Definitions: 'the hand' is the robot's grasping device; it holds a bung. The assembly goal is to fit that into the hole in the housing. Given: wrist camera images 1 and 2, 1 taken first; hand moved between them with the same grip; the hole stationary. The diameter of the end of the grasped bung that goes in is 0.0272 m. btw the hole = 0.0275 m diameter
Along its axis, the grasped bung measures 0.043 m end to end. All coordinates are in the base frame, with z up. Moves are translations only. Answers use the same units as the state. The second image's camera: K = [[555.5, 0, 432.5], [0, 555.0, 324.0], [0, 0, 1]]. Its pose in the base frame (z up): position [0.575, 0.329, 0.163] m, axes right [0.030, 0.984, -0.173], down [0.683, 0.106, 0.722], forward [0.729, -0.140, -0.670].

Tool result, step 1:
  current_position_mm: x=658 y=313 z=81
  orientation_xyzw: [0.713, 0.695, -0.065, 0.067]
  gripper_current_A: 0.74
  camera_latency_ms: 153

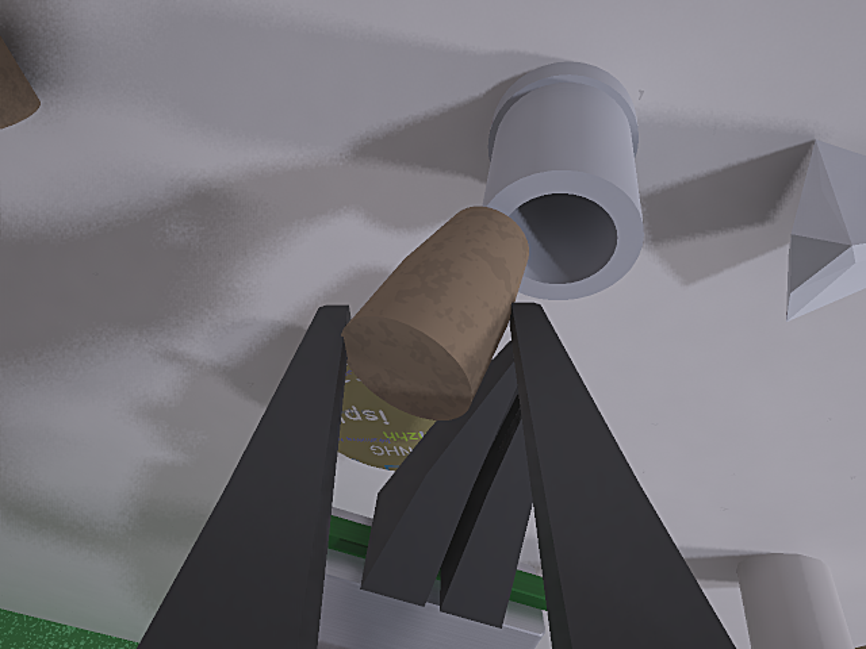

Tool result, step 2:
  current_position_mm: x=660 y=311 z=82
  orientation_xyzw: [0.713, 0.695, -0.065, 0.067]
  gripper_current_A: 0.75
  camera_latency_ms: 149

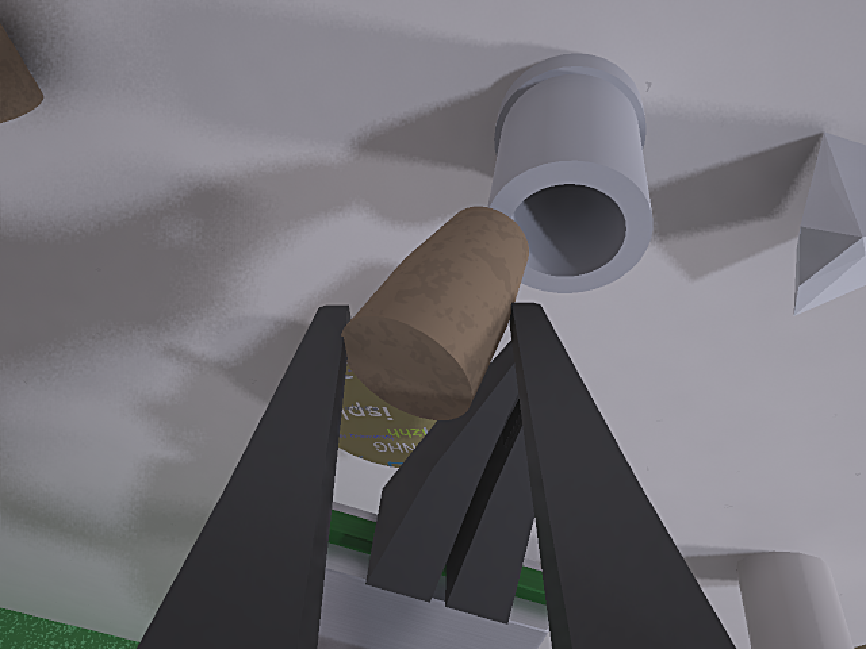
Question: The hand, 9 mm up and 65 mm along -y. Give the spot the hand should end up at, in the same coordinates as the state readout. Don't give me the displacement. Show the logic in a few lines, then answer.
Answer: Now at x=660 y=311 z=82
Move by x=0 y=-65 z=9
x: 660 + 0 = 660
y: 311 - 65 = 246
z: 82 + 9 = 91
=> x=660 y=246 z=91
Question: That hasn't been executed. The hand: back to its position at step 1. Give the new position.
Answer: x=658 y=313 z=81
